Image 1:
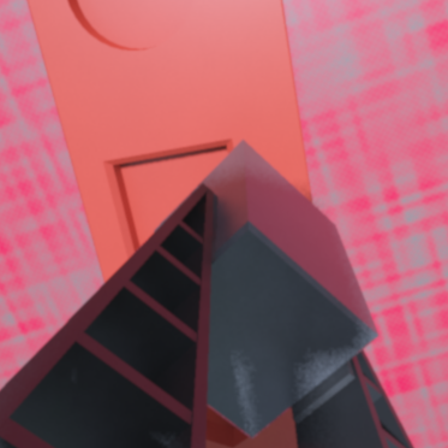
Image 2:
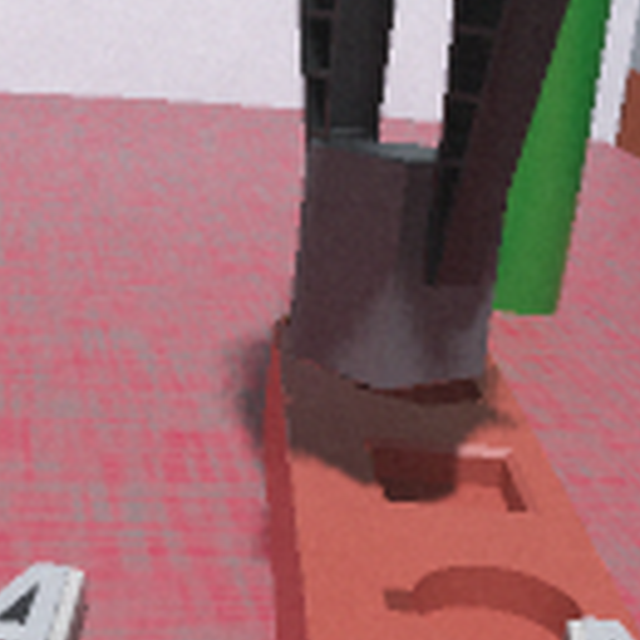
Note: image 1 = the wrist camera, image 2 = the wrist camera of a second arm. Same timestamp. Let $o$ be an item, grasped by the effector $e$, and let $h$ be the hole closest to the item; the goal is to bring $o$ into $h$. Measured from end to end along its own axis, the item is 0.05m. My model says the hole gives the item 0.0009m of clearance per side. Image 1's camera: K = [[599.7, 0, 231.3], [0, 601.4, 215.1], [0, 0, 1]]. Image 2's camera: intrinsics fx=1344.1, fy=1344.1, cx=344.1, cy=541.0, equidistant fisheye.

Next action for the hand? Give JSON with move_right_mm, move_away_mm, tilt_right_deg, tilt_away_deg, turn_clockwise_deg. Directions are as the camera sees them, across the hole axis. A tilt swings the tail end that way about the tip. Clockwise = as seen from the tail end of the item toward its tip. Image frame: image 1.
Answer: {"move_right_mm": -17.9, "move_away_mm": 8.7, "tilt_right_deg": -2, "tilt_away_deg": -4, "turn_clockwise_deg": 36}
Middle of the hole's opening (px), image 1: x=180, y=212
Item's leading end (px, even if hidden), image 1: x=244, y=225
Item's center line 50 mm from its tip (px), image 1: x=250, y=340
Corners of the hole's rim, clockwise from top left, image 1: x=111, y=166, x=226, y=146, x=247, y=255, x=138, y=273
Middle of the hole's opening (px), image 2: x=450, y=473
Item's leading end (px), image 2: x=384, y=367
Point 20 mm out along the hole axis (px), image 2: x=463, y=396
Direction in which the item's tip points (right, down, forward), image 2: [-0.11, 0.92, 0.38]
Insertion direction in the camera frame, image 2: [-0.13, 0.89, 0.44]
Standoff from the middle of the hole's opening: 25.7 mm
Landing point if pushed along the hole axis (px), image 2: x=369, y=468
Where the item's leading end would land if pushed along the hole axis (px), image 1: x=245, y=196
